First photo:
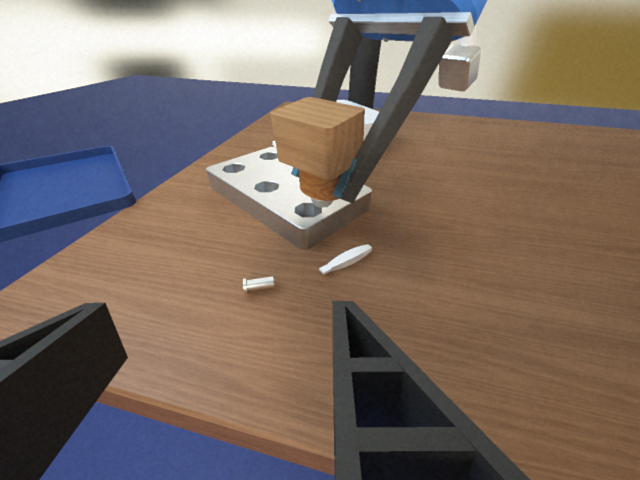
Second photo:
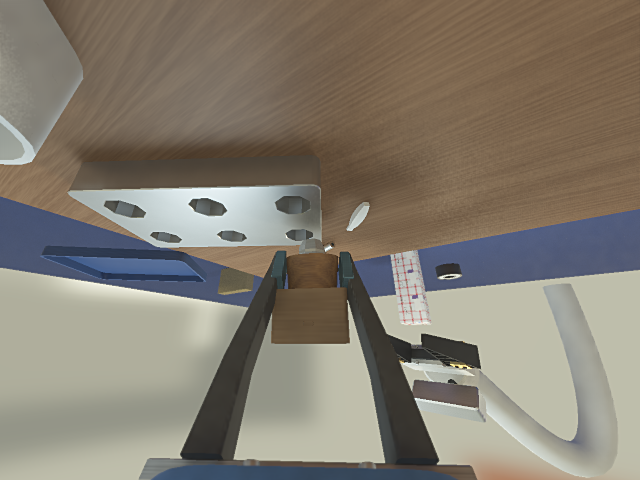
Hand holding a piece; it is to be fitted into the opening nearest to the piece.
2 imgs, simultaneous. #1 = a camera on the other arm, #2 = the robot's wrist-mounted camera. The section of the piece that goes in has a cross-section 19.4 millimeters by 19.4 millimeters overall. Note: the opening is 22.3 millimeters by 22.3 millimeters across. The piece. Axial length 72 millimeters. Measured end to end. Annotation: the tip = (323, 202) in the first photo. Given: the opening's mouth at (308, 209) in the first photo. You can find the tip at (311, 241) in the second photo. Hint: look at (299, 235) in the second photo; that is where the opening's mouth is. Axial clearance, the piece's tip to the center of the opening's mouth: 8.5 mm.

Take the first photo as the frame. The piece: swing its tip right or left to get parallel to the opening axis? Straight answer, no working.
left

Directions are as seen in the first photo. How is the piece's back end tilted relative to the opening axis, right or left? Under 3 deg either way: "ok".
left

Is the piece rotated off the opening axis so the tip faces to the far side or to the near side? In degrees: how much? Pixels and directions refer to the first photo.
far side, 4 deg

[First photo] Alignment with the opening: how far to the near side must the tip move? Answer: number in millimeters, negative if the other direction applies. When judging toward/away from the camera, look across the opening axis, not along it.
-2.8

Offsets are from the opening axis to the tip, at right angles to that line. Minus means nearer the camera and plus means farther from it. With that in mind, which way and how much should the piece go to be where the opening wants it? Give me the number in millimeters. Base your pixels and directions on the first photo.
+2.8 mm

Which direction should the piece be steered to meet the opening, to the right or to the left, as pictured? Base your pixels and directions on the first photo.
It should be steered to the left.

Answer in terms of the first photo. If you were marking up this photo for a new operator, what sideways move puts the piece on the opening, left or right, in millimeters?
Left, 12.2 mm
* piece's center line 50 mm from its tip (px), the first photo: (319, 144)
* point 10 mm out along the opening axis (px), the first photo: (308, 199)
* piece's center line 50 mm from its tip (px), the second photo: (312, 307)
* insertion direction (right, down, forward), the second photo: [0.00, -0.91, 0.42]
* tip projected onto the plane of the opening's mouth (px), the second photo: (311, 231)
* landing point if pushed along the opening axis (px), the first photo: (322, 211)
